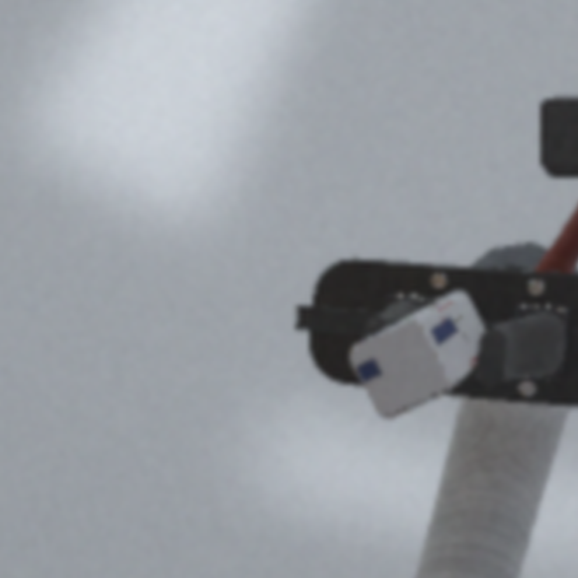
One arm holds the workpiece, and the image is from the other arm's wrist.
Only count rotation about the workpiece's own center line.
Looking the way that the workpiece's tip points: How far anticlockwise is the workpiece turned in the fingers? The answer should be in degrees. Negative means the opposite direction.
-31

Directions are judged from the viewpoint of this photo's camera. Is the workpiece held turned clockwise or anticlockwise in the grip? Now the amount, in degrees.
31 degrees anticlockwise
